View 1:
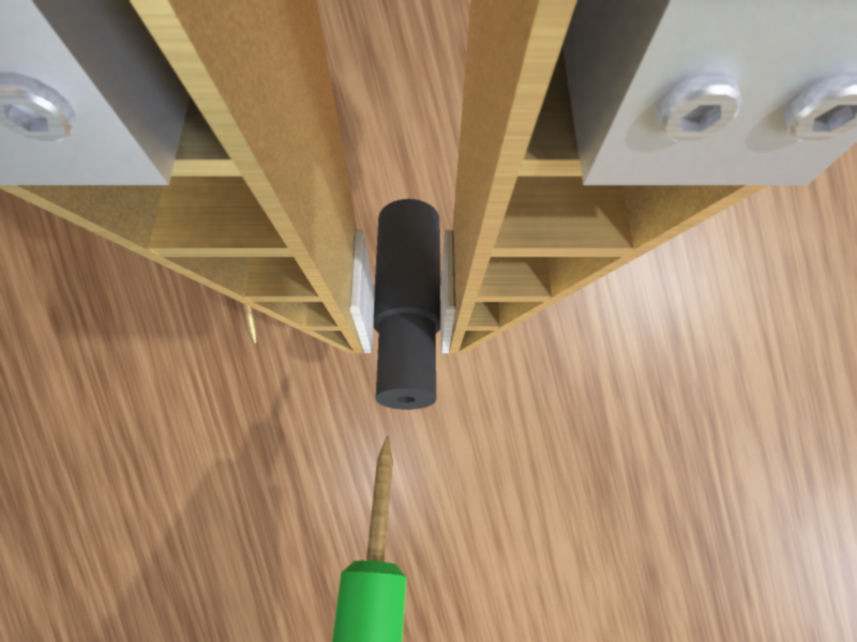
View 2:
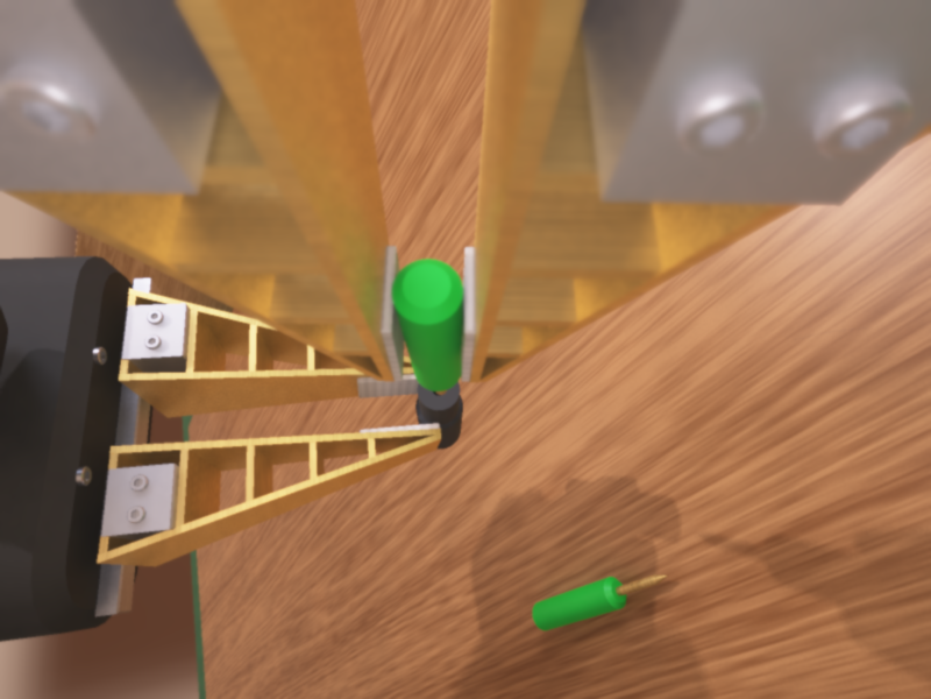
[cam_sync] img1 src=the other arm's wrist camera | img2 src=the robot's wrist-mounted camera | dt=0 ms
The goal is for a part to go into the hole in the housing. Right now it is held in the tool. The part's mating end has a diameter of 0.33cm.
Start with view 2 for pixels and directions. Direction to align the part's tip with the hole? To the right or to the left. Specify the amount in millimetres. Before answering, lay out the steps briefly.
Leading end at x=441, y=393, hole at x=438, y=389
Gap along the axis ≈ 7.8 mm
Pushed straight in, it lands at x=441, y=401
Its miss has a component of 2.8 px to the right
Scale that way ≈ 3.29 px/mm
Offset = 2.8 / 3.29 = 0.9 mm
Answer: Left, 0.9 mm

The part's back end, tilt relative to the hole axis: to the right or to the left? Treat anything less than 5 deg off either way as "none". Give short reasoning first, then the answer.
Leading end at x=441, y=393
50 mm back along its center line: x=433, y=333
If it were straight, that would be at x=439, y=319
The difference has a component of 6.7 px to the left
At about 4.93 px/mm, that's 6.7 / 4.93 = 1.4 mm
Its back end leans asin(1.4 / 50) = 2° that way, so its leading end points to the right
Answer: none

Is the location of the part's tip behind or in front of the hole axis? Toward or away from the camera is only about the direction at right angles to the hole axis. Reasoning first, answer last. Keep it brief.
View 2: leading end at x=441, y=393, hole at x=438, y=389
View 1: leading end at x=387, y=436, hole at x=406, y=399
Let g be the gap along the axis, d the offset away from view 2's camera, and s the offset to the right in view 2
s ≈ 0.8 mm
In view 2 it looks -1.1 mm out along the axis: 0.31 g + 0.95 d - 0.01 s = -1.1
In view 1 it looks 7.6 mm out along the axis: 0.94 g + 0.01 d + 0.34 s = 7.6
Solving: g = 7.8 mm, d = -3.7 mm
Answer: In front

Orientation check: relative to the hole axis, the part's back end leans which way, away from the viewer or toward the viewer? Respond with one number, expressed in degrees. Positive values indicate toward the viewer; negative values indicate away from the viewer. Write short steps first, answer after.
If it were straight, the part would be seen about 18° from end-on
It's seen about 14° from end-on
Its back end leans 18 - 14 = 4° toward the viewer, so its leading end points away from the viewer
Answer: +4
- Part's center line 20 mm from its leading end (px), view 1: x=377, y=540
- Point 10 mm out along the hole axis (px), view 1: x=405, y=446
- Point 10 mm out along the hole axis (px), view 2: x=438, y=378
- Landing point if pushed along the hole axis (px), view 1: x=388, y=400

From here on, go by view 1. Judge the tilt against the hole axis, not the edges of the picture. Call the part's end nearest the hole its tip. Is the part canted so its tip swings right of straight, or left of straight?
Right

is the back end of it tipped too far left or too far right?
left

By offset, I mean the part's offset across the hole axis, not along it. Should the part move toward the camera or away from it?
toward
